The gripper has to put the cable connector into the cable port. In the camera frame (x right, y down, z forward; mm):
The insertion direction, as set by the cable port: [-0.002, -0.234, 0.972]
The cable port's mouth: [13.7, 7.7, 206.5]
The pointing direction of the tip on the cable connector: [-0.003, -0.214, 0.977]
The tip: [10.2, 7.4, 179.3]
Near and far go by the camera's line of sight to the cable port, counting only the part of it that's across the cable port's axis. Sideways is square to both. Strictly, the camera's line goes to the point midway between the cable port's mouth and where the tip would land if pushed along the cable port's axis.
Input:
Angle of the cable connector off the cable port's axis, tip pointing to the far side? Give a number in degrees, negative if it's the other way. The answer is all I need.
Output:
1
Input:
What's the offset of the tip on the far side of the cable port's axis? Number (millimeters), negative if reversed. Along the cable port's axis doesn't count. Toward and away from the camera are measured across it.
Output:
-7
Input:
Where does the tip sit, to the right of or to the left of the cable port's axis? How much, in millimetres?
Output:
2 mm left
